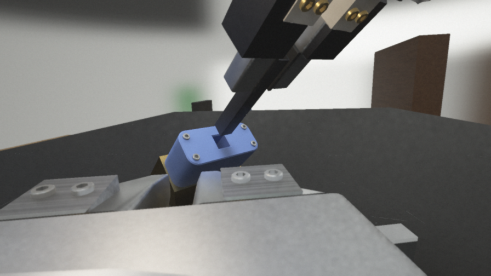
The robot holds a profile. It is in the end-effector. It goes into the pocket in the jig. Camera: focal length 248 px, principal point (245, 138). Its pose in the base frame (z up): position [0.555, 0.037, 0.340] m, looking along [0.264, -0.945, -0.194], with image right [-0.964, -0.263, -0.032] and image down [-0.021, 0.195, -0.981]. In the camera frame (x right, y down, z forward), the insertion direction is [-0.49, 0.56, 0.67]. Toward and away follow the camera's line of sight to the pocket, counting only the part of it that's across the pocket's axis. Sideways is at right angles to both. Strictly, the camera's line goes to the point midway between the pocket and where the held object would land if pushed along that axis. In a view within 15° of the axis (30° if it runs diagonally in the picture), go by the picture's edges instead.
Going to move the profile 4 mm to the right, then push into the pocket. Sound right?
Not yet. Tilt the profile's tail end 4° further from the camera, pivoting on its leading end. Then make that move, and push it straight in.
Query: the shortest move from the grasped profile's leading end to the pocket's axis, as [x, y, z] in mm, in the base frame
[-3.3, -0.3, -3.0]
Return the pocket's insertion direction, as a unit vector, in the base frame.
[0.64, -0.40, -0.66]
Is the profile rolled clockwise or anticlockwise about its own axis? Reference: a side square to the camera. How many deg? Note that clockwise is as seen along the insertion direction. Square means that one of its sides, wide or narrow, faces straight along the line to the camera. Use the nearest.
clockwise, 35°
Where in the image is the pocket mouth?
(221, 140)
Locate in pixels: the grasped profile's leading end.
(223, 128)
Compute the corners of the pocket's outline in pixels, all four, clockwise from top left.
(212, 136), (224, 133), (231, 145), (219, 148)
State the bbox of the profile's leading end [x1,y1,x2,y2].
[214, 122, 232, 136]
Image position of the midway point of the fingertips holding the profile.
(256, 84)
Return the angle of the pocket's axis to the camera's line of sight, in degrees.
44°
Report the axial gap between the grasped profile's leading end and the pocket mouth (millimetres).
10 mm
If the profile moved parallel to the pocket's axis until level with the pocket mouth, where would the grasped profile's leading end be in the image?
(217, 136)
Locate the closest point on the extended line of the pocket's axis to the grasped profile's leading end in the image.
(228, 133)
